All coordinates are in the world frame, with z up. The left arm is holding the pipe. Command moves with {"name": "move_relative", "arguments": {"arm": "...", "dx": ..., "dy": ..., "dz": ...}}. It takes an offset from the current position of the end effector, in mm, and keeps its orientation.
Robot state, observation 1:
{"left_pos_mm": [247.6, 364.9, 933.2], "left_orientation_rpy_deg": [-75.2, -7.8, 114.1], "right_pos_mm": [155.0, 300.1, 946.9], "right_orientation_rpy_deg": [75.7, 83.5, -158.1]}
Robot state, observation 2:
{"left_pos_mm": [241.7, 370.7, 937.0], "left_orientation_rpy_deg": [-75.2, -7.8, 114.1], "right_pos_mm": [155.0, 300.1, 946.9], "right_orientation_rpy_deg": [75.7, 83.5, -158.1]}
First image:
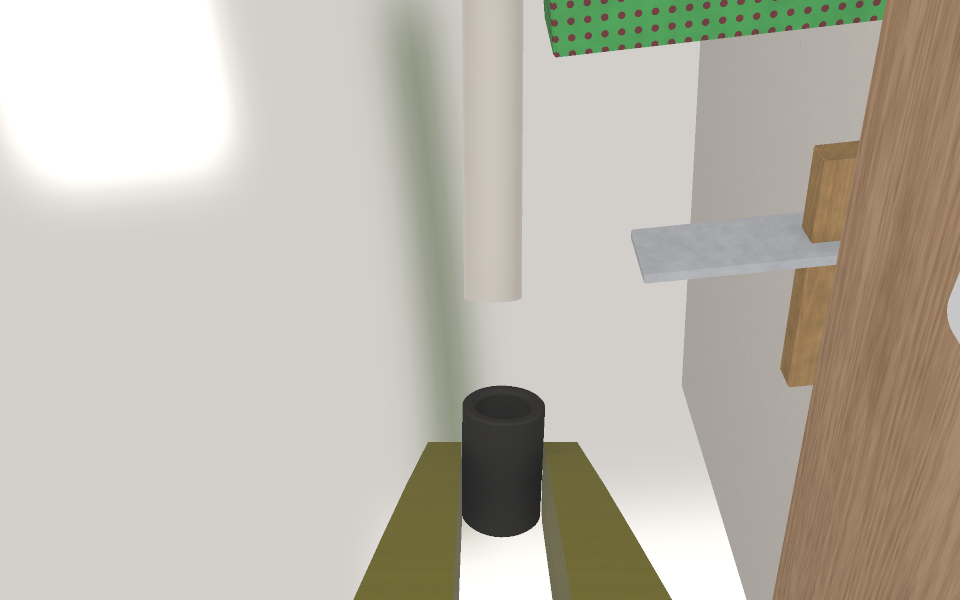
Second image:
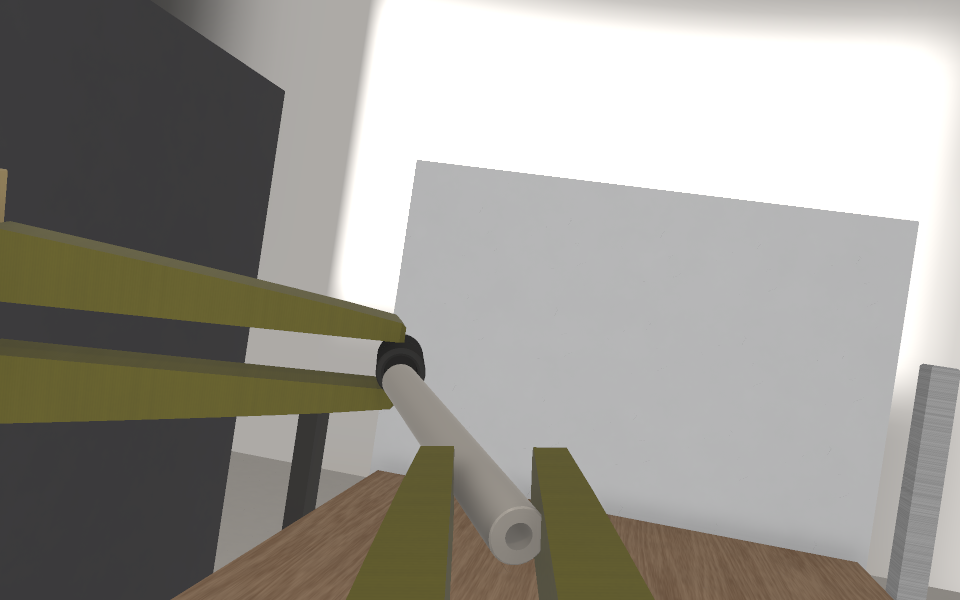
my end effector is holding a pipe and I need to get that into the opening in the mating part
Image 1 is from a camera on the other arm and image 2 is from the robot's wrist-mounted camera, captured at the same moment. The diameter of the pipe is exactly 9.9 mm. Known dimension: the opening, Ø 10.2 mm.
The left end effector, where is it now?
[241.7, 370.7, 937.0]

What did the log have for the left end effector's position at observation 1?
[247.6, 364.9, 933.2]
